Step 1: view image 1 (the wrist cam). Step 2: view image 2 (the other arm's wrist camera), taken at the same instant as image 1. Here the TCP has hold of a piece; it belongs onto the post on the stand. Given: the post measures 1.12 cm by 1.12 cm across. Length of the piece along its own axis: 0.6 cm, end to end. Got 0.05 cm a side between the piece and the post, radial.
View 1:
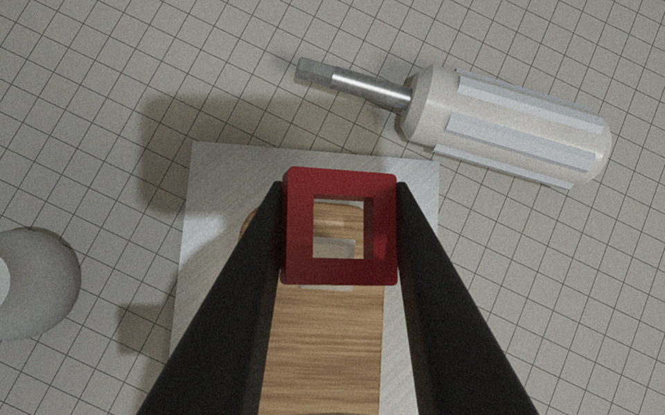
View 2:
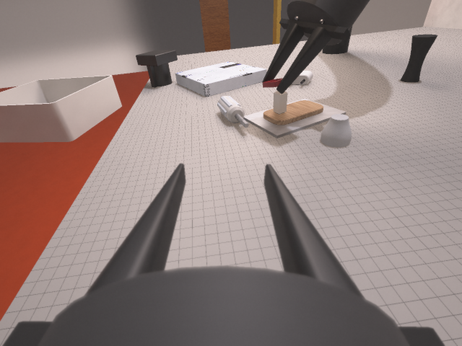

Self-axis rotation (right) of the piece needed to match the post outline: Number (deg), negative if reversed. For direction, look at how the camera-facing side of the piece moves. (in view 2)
-3.1

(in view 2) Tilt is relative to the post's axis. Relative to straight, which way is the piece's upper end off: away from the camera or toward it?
Its upper end is off away from the camera.

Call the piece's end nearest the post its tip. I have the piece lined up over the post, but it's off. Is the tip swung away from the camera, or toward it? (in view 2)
Toward the camera.

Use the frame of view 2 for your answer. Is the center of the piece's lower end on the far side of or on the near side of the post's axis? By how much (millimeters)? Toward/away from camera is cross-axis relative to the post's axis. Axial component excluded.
Near side, 3.9 mm

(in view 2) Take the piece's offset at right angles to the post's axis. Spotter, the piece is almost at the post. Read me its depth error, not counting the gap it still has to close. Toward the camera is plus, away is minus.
+3.9 mm
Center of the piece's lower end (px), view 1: (335, 229)
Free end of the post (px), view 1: (329, 263)
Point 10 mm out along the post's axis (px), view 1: (333, 260)
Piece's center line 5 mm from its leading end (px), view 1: (342, 226)
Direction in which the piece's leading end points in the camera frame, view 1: [-0.30, 0.16, 0.94]
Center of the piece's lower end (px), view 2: (276, 85)
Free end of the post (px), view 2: (280, 91)
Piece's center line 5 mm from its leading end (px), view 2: (275, 80)
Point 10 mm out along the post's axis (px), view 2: (281, 82)
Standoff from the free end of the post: 8.0 mm
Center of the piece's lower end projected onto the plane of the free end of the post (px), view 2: (276, 92)
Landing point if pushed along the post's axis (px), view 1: (331, 233)

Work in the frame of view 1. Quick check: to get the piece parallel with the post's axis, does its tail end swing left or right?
Left

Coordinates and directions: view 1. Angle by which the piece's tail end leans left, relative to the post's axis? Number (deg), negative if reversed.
-11.9
